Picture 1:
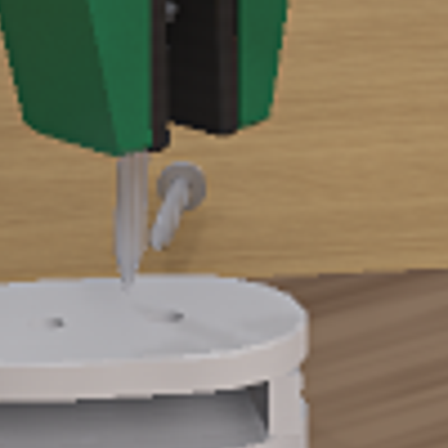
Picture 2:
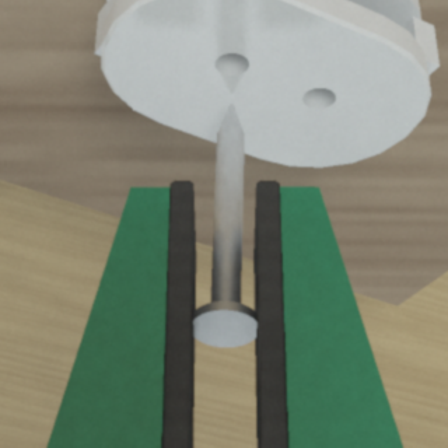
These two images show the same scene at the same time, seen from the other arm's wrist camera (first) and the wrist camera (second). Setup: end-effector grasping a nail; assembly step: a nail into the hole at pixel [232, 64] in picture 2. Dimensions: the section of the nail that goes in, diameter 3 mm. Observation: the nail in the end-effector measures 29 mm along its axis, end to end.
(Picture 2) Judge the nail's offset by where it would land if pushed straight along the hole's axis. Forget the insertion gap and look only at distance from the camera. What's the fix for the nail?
Move it toward the camera.

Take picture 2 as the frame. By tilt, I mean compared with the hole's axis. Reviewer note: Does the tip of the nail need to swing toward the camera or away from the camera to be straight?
The tip needs to swing 4° toward the camera.

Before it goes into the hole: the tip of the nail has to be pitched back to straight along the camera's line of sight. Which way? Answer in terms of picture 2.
Toward the lens
